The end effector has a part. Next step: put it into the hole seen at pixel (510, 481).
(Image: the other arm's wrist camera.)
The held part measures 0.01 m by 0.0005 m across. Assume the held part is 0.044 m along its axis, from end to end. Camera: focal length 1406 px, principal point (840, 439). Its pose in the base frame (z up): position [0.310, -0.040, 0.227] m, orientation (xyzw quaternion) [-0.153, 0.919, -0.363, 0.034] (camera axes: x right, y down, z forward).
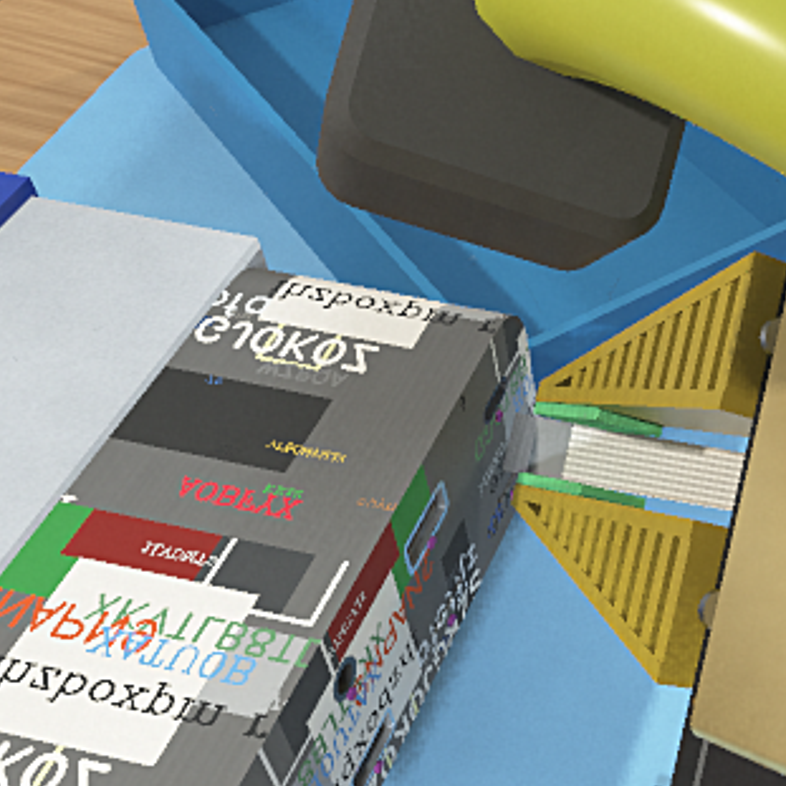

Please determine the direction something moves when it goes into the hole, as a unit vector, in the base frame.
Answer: [1.00, 0.10, 0.00]

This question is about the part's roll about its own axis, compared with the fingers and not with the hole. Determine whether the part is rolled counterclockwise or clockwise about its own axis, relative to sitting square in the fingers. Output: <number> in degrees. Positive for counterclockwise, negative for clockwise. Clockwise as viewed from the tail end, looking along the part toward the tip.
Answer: -7

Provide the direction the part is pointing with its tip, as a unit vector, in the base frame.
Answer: [0.99, 0.15, 0.03]

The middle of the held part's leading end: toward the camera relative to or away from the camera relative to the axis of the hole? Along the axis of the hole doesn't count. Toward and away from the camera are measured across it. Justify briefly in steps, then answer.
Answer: Tip at (509, 441), hole at (510, 481)
Gap along the axis ≈ 2.7 mm
Pushed straight in, it lands at (493, 438)
Its miss has a component of 24.8 px toward the camera
Scale that way ≈ 1.97 px/mm
Offset = 24.8 / 1.97 = 12.6 mm
Answer: toward

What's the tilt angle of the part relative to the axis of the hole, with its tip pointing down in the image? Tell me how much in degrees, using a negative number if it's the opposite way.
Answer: +1

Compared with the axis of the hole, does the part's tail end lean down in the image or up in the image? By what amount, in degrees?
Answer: 1° up

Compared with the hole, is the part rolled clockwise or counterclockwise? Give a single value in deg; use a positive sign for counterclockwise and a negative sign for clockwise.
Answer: +31

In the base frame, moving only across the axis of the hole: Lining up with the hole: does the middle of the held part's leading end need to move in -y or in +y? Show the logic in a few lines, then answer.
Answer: Move down in the image ≈ 6.6 mm, along [-0.08, 0.78, -0.63]
Move away from the camera ≈ 12.6 mm, along [0.06, -0.62, -0.78]
y: 6.6 × 0.78 + 12.6 × -0.62 = -2.7 mm
Answer: -y

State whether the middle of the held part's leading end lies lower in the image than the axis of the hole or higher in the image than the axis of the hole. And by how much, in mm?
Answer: 6.6 mm higher

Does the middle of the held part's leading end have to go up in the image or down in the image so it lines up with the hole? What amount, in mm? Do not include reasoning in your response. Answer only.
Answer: 6.6 mm down
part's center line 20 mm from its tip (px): (626, 462)
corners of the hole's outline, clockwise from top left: (520, 456), (521, 461), (499, 505), (498, 501)
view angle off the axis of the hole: 71°
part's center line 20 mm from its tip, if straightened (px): (624, 464)
